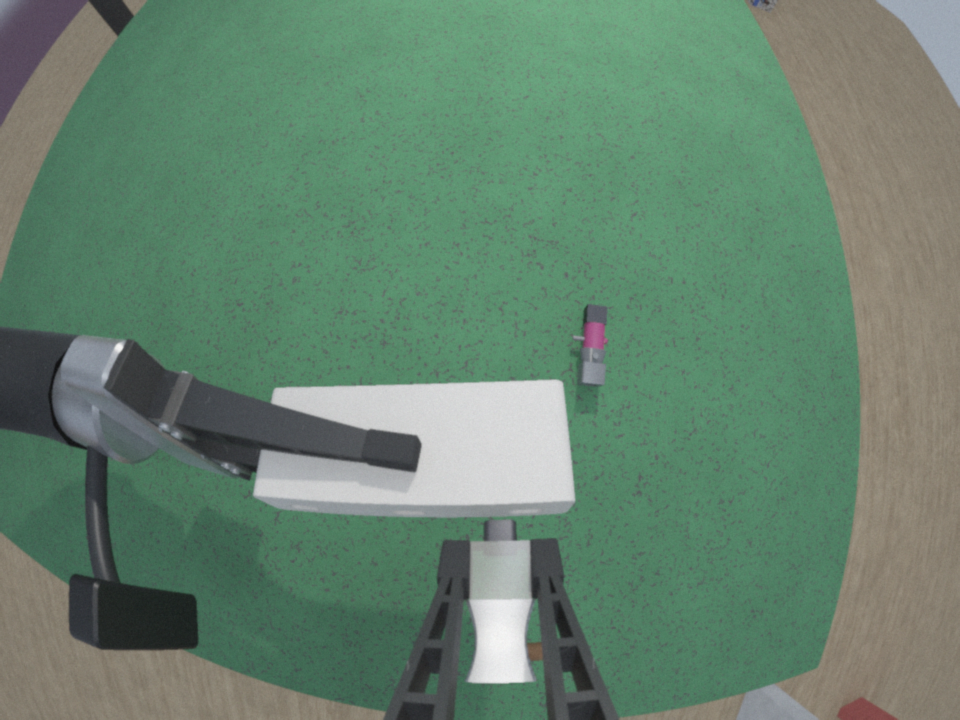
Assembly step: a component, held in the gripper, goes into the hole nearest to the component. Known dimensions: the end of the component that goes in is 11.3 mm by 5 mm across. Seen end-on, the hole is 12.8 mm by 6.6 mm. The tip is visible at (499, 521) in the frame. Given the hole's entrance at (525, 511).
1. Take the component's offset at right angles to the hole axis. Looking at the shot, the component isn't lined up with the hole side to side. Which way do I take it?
Right

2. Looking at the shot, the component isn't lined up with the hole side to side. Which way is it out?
Left

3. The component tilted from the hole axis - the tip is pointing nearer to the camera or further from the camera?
further

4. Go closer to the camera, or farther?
Farther.

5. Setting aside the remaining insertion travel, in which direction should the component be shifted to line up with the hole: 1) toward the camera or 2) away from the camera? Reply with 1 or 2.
2
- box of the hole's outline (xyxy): [508, 509, 543, 513]
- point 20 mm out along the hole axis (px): (528, 564)
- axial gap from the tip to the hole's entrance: 0.0050 m
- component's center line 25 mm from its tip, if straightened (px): (501, 593)
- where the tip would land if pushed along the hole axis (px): (499, 507)
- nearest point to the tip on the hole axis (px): (526, 524)
